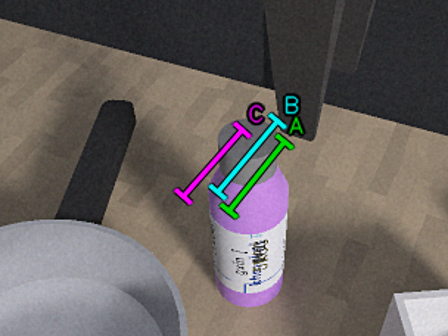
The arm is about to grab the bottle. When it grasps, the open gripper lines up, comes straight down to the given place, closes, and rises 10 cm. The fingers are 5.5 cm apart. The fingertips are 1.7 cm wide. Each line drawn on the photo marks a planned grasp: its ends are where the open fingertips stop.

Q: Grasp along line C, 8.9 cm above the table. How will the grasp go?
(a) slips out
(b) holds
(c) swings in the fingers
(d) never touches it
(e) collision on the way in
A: a
